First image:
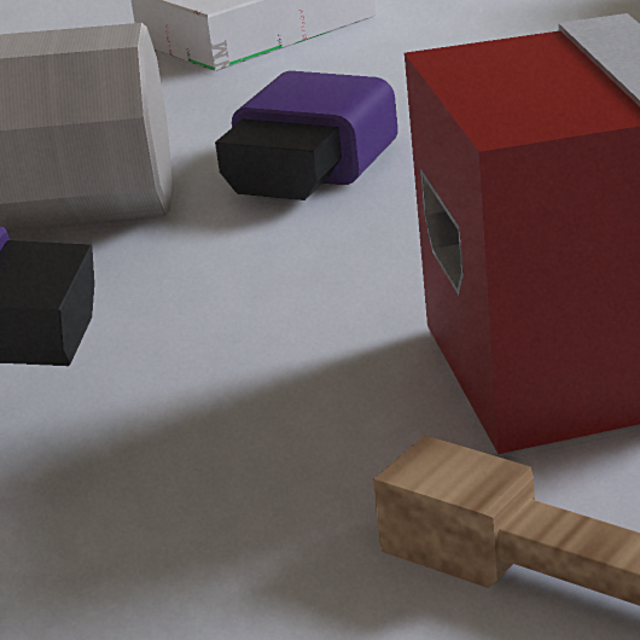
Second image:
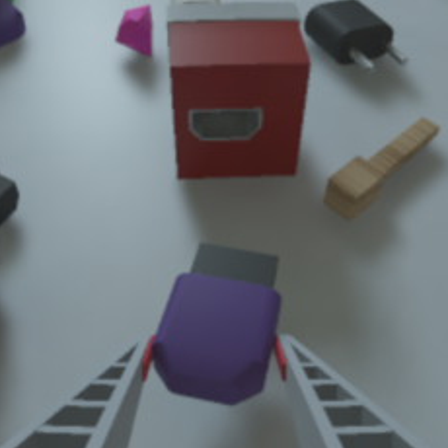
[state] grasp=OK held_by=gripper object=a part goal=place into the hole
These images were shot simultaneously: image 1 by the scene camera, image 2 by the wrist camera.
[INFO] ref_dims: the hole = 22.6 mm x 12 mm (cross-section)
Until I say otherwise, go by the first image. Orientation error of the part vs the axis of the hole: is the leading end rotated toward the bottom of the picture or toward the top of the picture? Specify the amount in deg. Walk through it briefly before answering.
Leading end at [79, 309]
10 mm back along its center line: [12, 305]
If it were straight, that would be at [11, 321]
The difference has a component of 14.8 px toward the top of the picture
At about 6.6 px/mm, that's 14.8 / 6.6 = 2.2 mm
Its tail end leans asin(2.2 / 10) = 13° that way, so its leading end points toward the bottom of the picture
Final answer: 13 degrees down
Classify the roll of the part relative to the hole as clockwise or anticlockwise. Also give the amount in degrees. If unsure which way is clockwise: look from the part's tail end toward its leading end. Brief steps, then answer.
Across its leading end, its midline runs from [76, 275] to [81, 341]
Matched to the hole, that would run from [76, 275] to [81, 341]
So it's rolled about 0°
Final answer: 0 degrees
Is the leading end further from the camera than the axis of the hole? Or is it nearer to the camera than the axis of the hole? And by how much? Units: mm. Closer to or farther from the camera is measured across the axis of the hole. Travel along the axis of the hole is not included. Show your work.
The first image: leading end at [79, 309], hole at [442, 235]
The second image: leading end at [238, 262], hole at [225, 124]
Let g be the gap along the axis, d the offset away from the first image's camera, and s the offset downward in the first image
s ≈ 1.6 mm
In the first image it looks 56.5 mm out along the axis: 0.98 g + 0.2 d = 56.5
In the second image it looks -0.3 mm across the axis (right is positive): -0.93 d + 0.36 s = -0.3
Solving: g = 57.5 mm, d = 0.9 mm
Final answer: 0.9 mm further
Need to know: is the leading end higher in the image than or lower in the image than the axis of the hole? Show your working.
Leading end at [79, 309], hole at [442, 235]
Gap along the axis ≈ 57.5 mm
Pushed straight in, it lands at [443, 245]
Its miss has a component of 10.0 px toward the bottom of the picture
Scale that way ≈ 6.18 px/mm
Offset = 10.0 / 6.18 = 1.6 mm
Final answer: lower
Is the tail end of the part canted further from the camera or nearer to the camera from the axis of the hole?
further
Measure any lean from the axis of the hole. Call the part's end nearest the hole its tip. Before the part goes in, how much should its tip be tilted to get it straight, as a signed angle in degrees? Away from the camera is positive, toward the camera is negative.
+12°
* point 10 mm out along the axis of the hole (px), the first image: [382, 246]
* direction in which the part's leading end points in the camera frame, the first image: [1.00, 0.05, 0.08]
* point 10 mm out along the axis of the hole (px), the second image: [227, 144]
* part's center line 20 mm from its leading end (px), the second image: [222, 317]
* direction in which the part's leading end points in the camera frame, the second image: [0.23, -0.76, 0.61]
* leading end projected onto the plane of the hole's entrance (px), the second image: [225, 128]
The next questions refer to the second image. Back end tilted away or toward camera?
toward
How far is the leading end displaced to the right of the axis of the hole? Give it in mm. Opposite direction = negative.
-0.3
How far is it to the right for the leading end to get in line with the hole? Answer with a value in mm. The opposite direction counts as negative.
0.3
